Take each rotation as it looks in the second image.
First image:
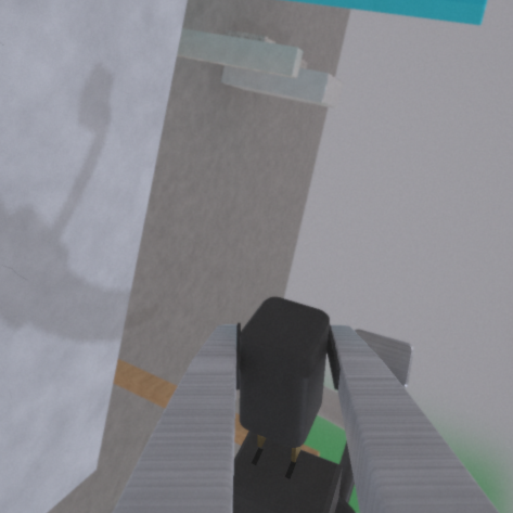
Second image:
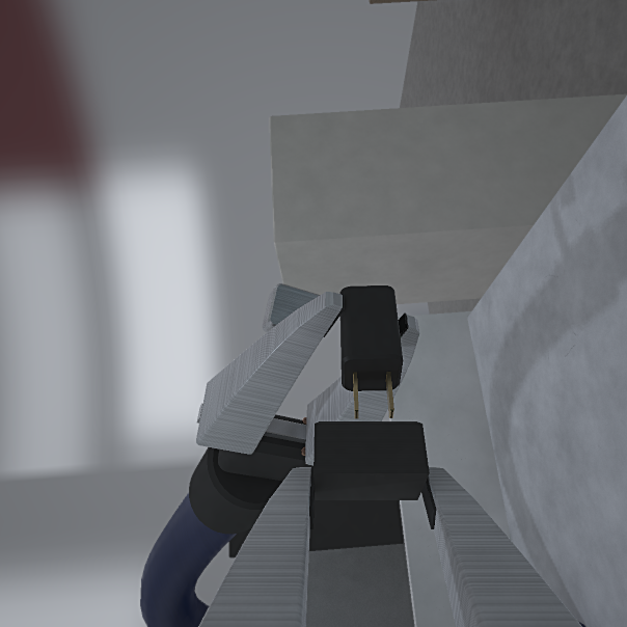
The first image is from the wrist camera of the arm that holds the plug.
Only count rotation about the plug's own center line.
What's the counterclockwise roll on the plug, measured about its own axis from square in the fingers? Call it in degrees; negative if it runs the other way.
26
